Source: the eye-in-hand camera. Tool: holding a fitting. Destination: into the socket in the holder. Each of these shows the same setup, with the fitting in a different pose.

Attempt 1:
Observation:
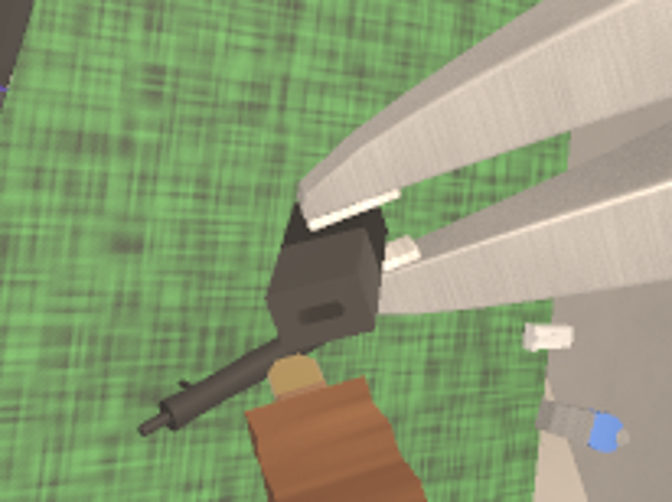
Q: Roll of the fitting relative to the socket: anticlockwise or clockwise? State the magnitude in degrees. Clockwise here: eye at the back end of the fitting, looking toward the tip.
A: clockwise, 8°
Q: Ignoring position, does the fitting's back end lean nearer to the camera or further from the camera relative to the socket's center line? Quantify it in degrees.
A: nearer, 11°
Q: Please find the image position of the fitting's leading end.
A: [288, 360]
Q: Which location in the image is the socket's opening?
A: [320, 313]
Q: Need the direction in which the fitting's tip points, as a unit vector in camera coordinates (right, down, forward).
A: [-0.27, -0.19, 0.95]

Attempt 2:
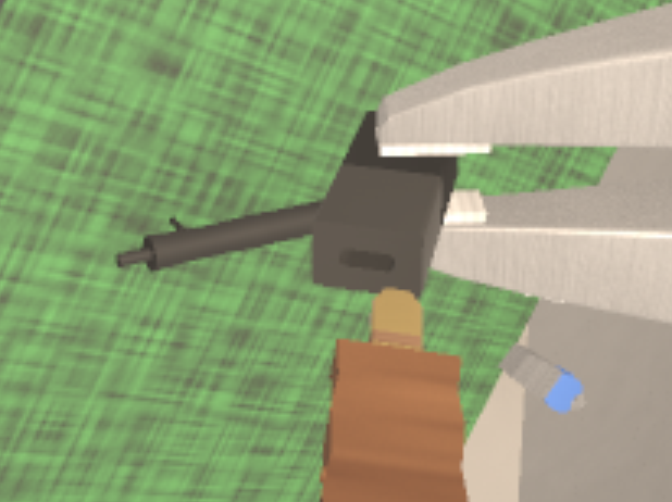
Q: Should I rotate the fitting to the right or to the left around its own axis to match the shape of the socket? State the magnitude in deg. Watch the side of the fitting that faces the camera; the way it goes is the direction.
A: left, 9°
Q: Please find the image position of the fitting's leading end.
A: [397, 292]
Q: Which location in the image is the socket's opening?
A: [366, 260]
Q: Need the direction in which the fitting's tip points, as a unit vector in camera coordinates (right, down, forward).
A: [0.02, -0.42, 0.91]

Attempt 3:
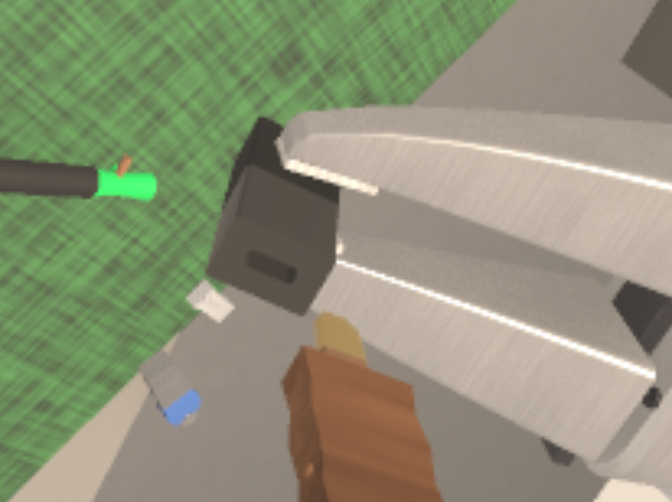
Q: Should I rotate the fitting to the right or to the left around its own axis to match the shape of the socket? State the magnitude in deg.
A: left, 1°
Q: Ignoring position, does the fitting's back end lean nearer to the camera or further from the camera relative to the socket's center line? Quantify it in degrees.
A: nearer, 2°
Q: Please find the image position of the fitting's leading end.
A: [333, 317]
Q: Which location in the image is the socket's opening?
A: [270, 267]
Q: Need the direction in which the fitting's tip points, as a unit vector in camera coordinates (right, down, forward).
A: [-0.16, -0.33, 0.93]

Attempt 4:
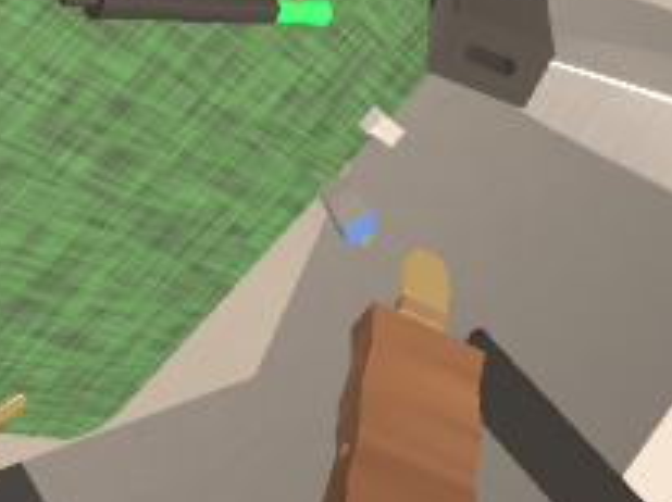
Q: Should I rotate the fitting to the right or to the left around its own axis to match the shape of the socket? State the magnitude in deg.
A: left, 7°
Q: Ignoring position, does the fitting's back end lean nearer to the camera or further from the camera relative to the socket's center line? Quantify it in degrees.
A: further, 5°
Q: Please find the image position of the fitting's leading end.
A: [426, 254]
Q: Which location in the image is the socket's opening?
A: [490, 60]
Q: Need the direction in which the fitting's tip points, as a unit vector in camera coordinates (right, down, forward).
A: [0.10, -0.56, 0.83]
